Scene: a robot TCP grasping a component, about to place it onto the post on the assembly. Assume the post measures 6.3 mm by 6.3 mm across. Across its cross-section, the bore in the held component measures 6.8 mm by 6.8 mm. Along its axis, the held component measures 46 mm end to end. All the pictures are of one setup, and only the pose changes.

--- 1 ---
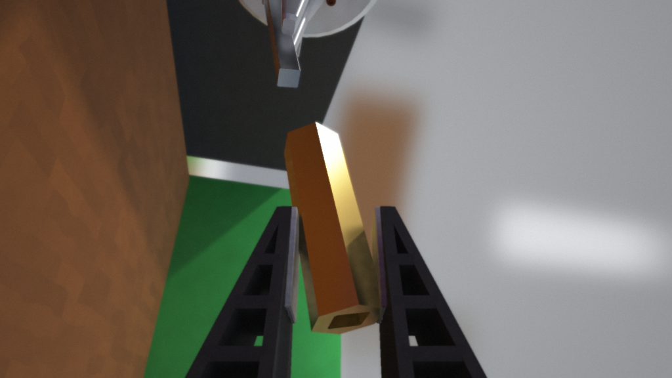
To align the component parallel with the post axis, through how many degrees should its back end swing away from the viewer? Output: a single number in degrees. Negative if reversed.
0.0
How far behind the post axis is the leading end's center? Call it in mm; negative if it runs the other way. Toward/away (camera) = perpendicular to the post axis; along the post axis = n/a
-0.8
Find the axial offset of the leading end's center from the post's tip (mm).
29.0 mm

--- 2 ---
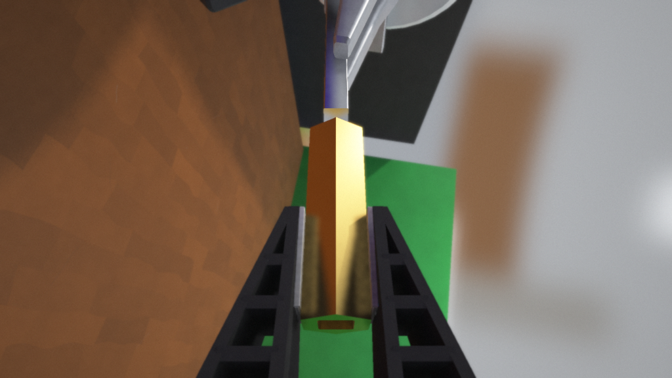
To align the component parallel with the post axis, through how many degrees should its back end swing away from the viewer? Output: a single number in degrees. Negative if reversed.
0.0
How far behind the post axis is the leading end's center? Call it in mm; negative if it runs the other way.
0.0
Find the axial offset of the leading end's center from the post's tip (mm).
6.8 mm

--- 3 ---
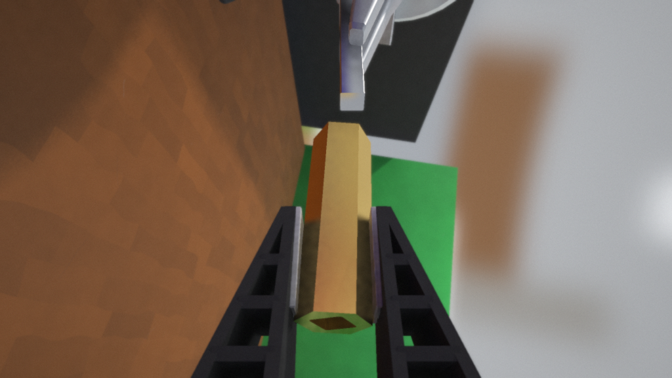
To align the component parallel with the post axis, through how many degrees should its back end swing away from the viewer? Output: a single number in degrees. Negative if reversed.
+2.7
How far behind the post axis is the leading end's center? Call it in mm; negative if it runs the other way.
+2.3
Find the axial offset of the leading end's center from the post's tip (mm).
11.1 mm

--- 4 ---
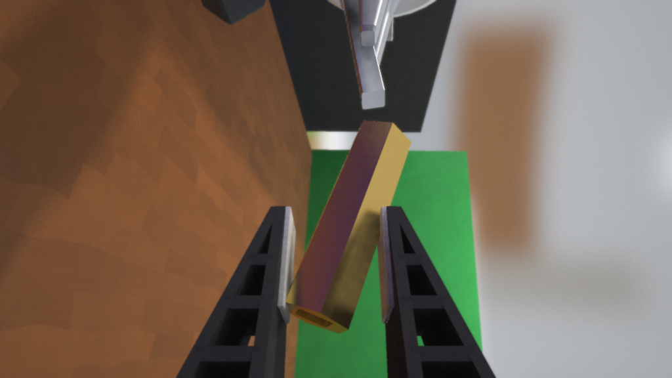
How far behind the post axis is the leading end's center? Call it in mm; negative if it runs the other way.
-3.3
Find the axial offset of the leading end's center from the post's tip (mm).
17.2 mm

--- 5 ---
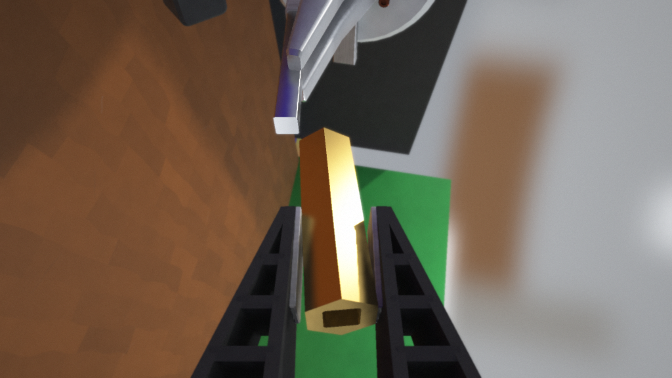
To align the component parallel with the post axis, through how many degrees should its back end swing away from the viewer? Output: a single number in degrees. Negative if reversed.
+8.8
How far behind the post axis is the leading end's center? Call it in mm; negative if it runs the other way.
-1.2
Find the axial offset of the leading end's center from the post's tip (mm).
8.5 mm

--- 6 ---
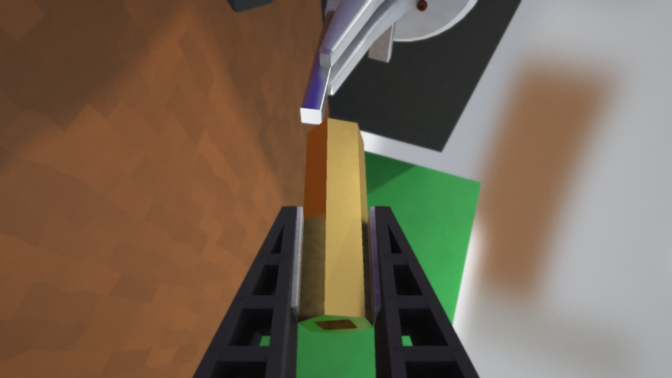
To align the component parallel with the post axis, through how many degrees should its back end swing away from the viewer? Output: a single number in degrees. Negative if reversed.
+1.8
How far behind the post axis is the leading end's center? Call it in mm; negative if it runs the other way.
-14.9
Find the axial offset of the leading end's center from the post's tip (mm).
18.3 mm

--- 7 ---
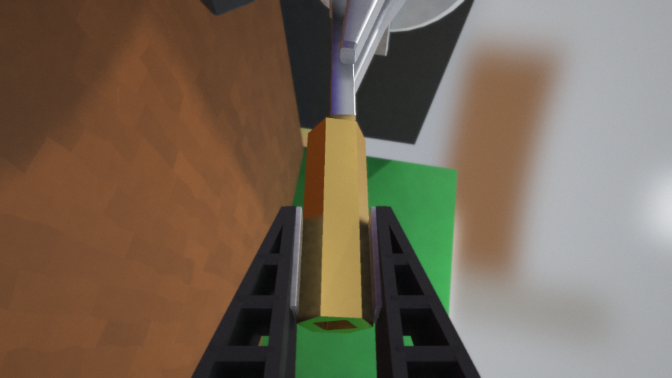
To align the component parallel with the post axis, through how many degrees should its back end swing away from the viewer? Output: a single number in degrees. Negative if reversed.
-1.0
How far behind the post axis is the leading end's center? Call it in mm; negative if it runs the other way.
-0.4
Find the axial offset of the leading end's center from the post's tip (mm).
4.5 mm

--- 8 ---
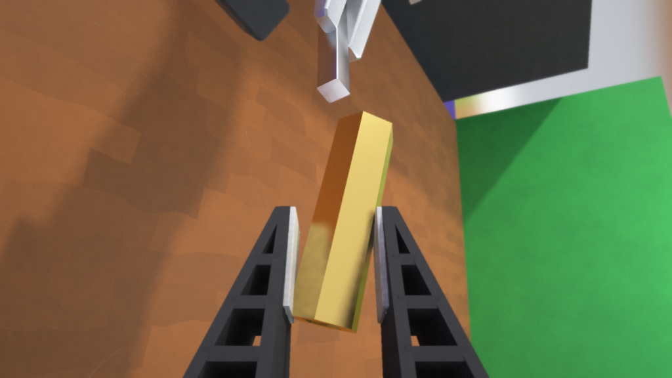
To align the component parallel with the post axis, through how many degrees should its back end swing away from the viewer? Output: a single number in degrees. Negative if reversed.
-7.2
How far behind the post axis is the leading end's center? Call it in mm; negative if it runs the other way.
+1.6
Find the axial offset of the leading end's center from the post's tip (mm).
11.7 mm
